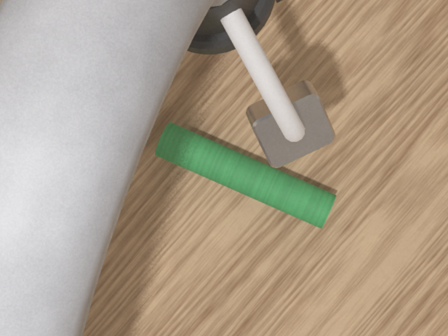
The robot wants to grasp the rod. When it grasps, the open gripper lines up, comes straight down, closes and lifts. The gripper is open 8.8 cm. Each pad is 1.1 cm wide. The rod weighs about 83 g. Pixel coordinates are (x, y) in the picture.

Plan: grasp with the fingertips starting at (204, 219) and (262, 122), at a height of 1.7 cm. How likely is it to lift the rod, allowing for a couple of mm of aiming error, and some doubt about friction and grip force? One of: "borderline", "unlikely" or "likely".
borderline
